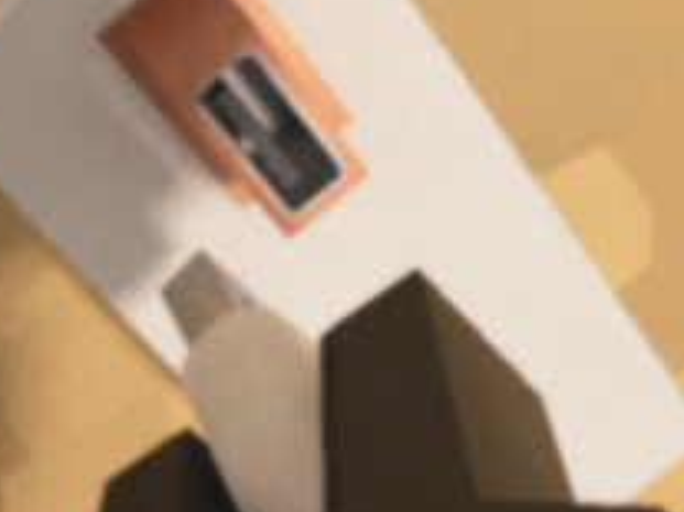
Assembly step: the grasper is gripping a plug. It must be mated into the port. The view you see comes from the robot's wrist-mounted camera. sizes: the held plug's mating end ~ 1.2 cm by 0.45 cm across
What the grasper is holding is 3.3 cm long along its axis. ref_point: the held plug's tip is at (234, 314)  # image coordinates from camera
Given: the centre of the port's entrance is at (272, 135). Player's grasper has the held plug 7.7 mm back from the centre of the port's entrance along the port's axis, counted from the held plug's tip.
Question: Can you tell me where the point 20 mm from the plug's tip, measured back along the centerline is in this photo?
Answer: (310, 449)
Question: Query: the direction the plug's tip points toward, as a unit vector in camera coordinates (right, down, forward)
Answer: [-0.29, -0.51, 0.81]
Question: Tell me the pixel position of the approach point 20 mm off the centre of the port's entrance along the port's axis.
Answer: (352, 241)
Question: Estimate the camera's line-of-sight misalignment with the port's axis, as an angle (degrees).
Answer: 26 degrees
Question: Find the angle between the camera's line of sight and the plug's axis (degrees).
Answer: 30 degrees
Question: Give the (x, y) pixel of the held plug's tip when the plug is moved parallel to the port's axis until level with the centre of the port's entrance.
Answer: (210, 271)
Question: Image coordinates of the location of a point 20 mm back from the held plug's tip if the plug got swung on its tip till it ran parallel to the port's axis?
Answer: (310, 449)
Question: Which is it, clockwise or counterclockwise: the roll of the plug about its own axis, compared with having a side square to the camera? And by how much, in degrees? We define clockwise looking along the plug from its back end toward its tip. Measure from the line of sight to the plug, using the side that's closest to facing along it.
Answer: counterclockwise, 18 degrees
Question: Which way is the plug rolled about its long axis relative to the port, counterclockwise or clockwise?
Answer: counterclockwise
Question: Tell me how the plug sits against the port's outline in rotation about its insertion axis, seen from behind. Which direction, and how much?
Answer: Counterclockwise, 8 degrees
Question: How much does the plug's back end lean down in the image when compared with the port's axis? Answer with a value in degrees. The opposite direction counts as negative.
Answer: 0
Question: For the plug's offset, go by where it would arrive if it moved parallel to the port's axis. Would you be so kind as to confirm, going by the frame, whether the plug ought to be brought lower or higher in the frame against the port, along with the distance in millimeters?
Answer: Higher, 10.6 mm
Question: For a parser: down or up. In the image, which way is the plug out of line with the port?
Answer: down
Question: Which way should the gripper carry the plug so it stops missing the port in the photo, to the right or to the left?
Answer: It should carry it to the right.
